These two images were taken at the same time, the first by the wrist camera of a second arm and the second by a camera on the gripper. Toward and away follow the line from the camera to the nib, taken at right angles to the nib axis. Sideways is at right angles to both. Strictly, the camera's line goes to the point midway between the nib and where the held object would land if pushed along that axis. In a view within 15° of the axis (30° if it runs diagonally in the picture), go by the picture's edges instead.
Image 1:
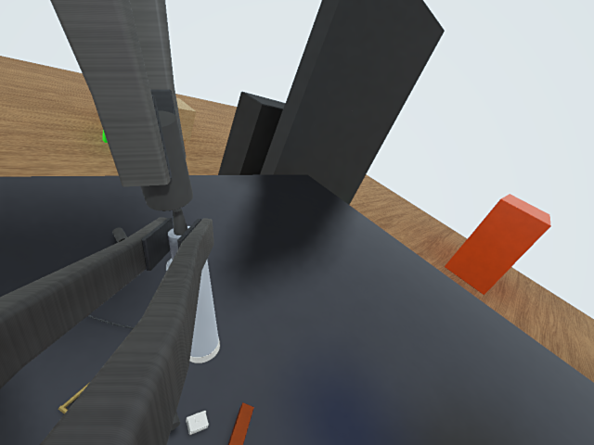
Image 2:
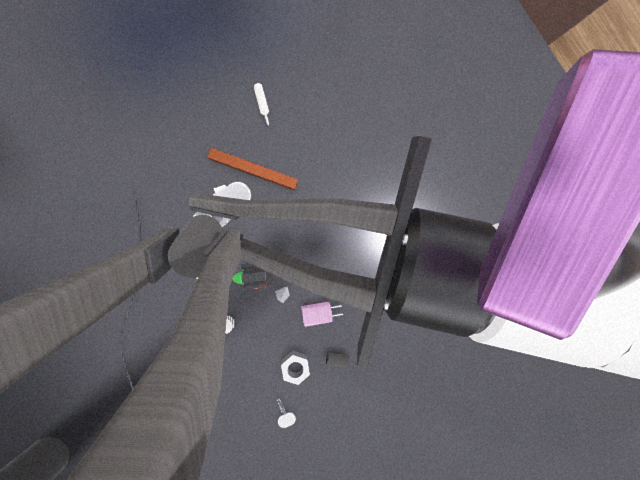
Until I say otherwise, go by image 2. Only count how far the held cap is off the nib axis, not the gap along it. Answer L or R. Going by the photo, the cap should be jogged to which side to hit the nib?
L

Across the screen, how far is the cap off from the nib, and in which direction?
7.1 mm to the right

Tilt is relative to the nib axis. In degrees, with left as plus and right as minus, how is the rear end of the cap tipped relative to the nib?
-11.3°

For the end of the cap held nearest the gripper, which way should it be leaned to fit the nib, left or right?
left

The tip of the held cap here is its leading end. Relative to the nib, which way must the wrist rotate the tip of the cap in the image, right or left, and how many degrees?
Right, 11.3 degrees
